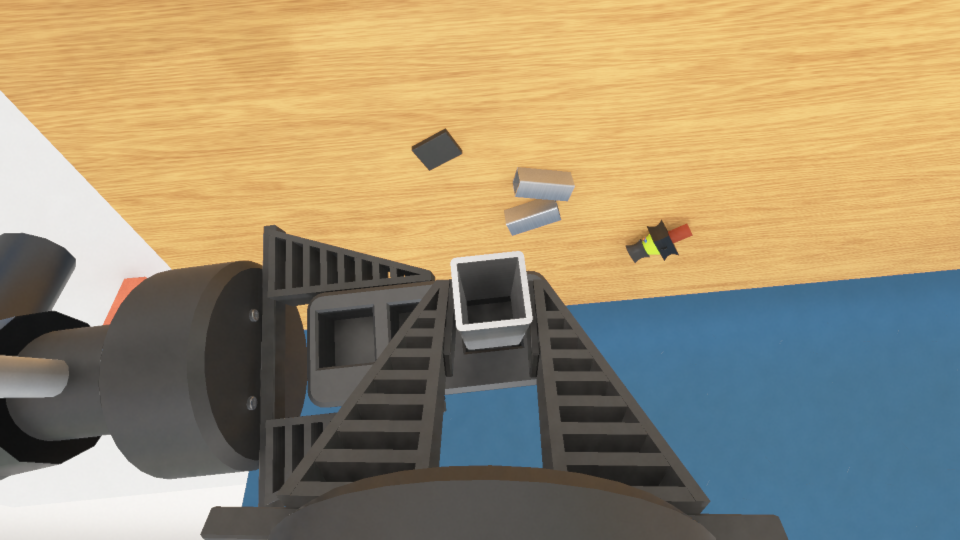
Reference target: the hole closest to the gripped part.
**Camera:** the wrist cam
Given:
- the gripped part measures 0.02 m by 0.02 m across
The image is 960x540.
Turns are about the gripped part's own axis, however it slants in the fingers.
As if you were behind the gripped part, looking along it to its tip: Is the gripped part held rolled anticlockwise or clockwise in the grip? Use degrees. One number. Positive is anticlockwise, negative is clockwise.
+7
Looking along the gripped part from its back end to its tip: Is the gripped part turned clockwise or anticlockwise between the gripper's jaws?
Anticlockwise
